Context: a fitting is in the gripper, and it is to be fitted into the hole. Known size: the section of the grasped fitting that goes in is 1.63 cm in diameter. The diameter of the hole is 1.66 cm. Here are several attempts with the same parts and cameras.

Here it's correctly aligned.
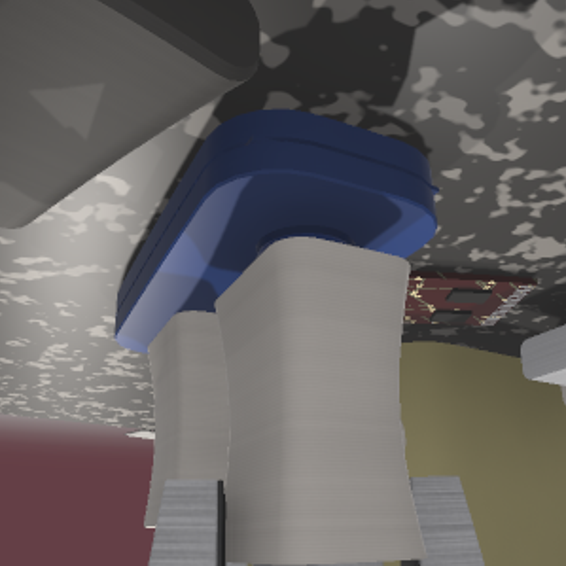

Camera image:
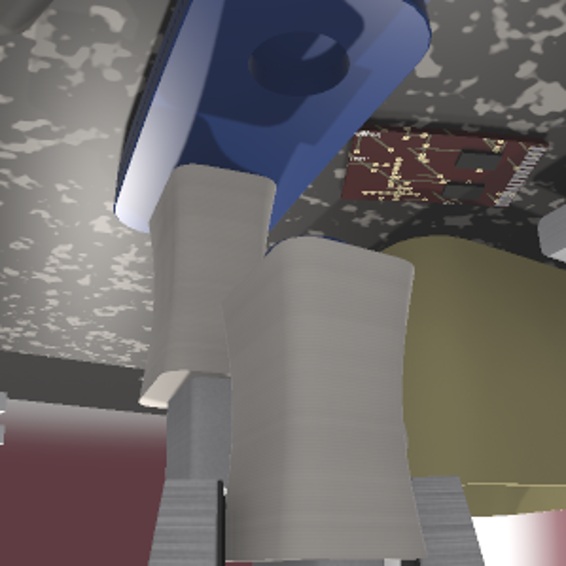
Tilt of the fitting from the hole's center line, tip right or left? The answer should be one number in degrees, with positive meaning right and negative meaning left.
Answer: 1
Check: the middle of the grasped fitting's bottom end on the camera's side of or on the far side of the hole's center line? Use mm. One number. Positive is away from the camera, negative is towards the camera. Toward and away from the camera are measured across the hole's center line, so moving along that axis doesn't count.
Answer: 17.1
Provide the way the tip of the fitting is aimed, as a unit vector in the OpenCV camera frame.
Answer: [0.00, -0.97, 0.24]
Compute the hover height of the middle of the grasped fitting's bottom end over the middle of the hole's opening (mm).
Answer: 27.7 mm

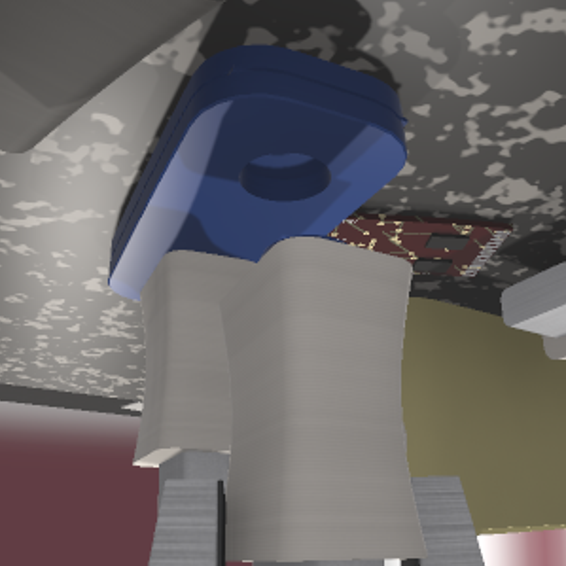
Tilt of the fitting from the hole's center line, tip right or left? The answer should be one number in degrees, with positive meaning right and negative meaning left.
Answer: 1
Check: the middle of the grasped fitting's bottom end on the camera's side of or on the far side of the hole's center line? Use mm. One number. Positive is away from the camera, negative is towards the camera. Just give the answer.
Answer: -1.0
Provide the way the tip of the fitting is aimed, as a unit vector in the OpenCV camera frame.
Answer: [-0.01, -0.97, 0.24]
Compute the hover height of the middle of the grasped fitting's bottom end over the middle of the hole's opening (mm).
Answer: 16.4 mm

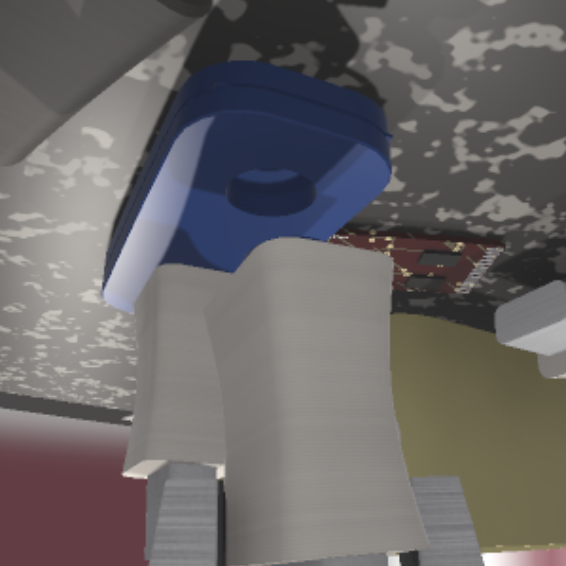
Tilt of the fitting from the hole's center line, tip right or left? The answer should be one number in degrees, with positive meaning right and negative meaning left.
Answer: -5
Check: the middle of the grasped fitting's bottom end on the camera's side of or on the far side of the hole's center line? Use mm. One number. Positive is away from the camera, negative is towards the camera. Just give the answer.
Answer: -2.2
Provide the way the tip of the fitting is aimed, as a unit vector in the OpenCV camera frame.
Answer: [-0.08, -0.97, 0.25]
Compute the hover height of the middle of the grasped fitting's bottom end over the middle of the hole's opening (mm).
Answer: 14.3 mm

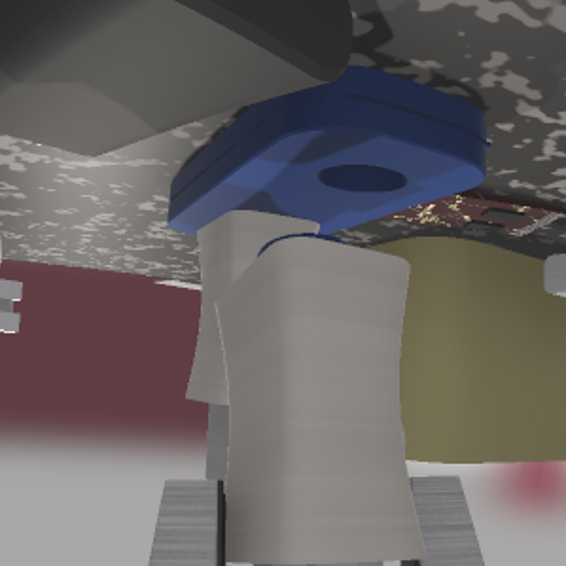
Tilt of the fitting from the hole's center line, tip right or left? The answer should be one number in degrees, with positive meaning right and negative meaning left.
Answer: -5
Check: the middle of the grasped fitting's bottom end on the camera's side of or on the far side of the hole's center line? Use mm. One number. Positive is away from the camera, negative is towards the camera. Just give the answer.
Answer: -7.3
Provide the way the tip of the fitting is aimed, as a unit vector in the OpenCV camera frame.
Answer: [-0.02, -0.98, 0.21]
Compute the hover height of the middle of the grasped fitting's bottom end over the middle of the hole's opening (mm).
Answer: 16.1 mm

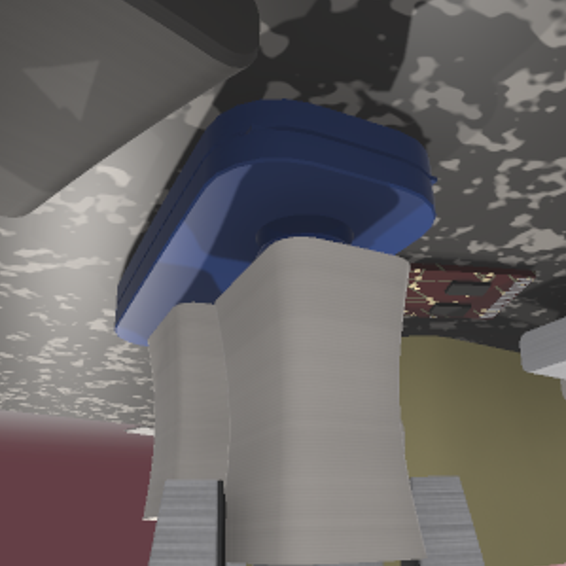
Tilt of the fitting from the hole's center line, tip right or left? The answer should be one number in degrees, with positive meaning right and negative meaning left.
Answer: 0
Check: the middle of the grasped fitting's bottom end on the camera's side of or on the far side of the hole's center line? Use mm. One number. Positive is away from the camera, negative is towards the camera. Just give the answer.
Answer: 0.0
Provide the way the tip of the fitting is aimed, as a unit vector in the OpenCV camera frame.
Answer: [-0.02, -0.98, 0.21]
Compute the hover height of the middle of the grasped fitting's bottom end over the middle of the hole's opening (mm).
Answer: 3.0 mm

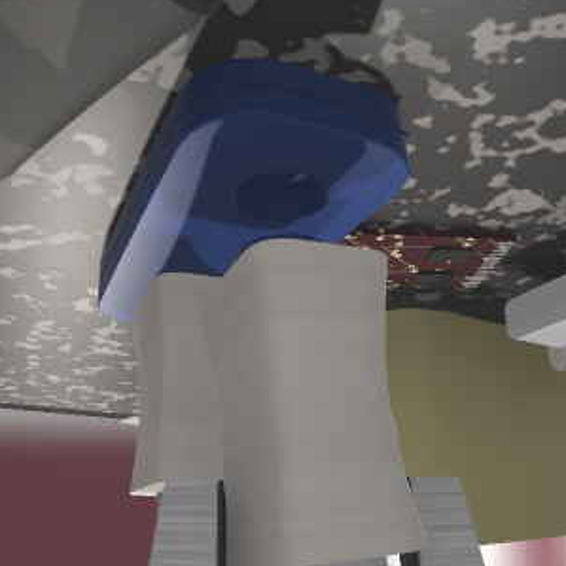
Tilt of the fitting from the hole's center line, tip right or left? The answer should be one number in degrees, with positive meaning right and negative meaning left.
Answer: -4
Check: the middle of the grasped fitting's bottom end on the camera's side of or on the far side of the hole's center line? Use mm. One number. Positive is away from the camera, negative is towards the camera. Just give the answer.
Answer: 1.8
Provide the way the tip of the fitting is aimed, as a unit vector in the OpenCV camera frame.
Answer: [-0.11, -0.97, 0.20]
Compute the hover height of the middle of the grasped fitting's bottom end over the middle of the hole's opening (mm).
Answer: 9.9 mm

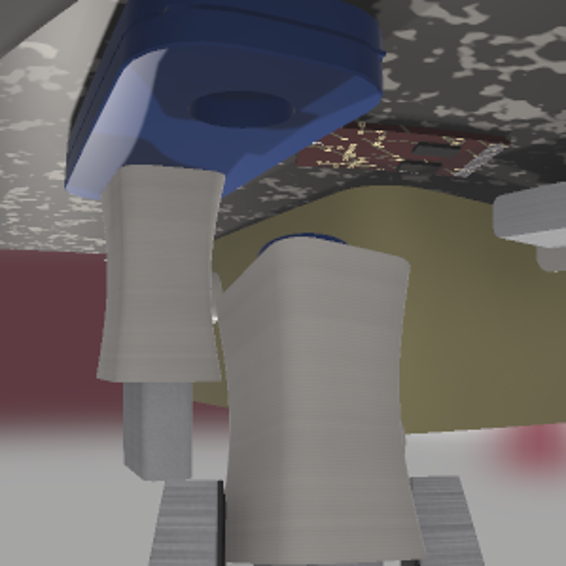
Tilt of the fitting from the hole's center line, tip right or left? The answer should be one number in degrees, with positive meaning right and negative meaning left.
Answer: -1
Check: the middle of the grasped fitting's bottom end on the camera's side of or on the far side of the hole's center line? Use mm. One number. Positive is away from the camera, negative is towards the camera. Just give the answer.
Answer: 10.6
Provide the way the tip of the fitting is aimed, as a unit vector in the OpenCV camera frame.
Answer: [-0.02, -0.98, 0.21]
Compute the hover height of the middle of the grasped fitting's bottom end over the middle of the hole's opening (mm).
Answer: 21.3 mm
